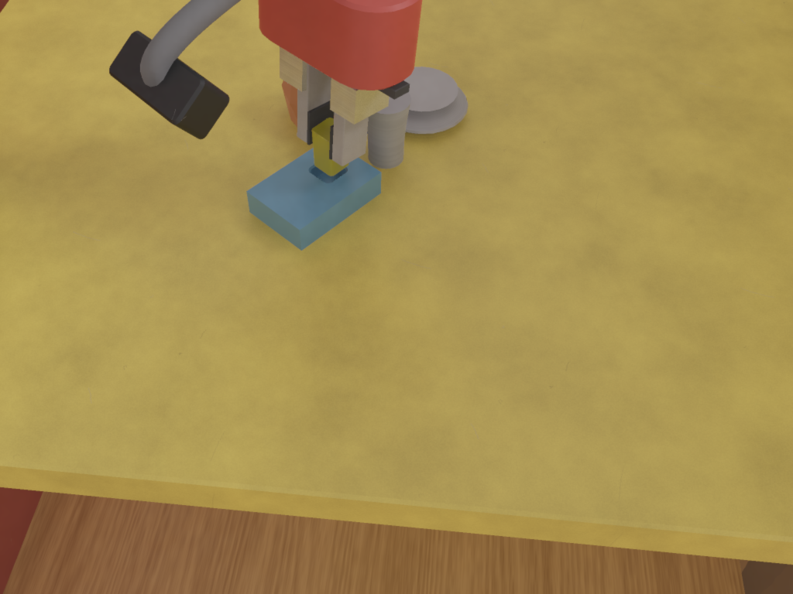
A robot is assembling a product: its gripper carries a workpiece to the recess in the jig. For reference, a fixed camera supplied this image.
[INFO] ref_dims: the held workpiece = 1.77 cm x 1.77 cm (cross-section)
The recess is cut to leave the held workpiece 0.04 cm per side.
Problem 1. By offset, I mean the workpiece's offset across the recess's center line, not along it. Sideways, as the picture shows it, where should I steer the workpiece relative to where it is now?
Further left
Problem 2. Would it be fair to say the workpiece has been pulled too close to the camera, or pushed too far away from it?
pulled
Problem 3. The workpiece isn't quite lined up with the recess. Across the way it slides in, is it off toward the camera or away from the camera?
toward
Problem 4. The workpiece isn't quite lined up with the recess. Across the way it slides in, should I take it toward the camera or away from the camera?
away
